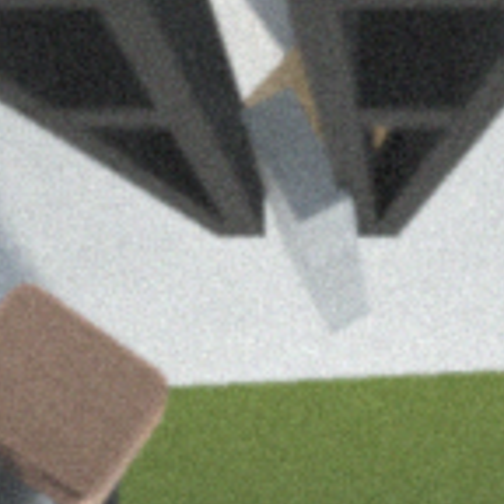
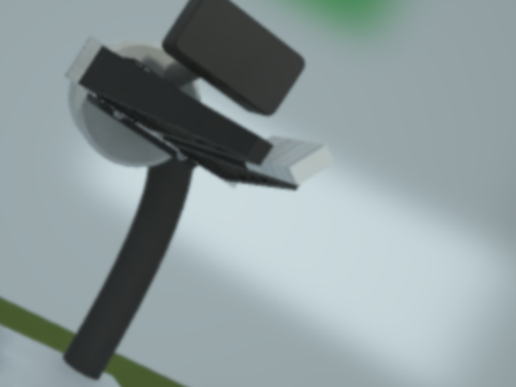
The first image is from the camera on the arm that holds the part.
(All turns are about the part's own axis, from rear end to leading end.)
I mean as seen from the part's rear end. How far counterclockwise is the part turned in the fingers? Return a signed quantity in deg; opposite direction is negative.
28.1

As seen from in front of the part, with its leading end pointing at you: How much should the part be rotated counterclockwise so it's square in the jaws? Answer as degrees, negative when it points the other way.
28.1
